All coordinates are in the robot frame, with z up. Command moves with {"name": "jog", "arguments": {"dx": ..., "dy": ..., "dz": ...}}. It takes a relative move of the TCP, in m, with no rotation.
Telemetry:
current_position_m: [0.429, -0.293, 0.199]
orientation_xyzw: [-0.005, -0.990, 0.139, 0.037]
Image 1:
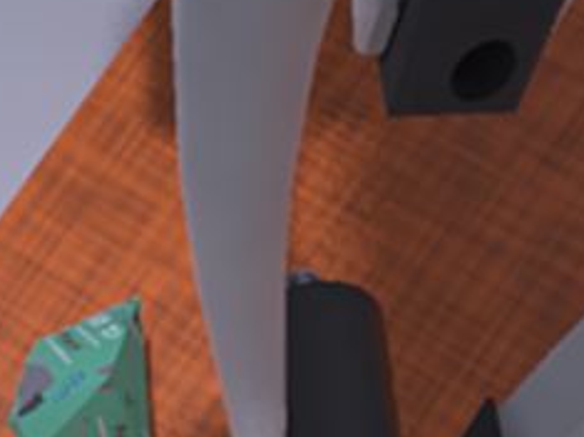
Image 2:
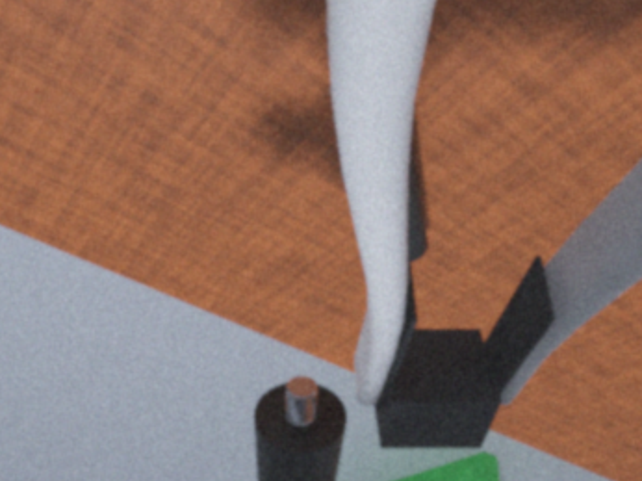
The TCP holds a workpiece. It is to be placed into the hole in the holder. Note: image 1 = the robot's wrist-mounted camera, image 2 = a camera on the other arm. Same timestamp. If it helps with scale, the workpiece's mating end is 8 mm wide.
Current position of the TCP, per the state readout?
[0.429, -0.293, 0.199]
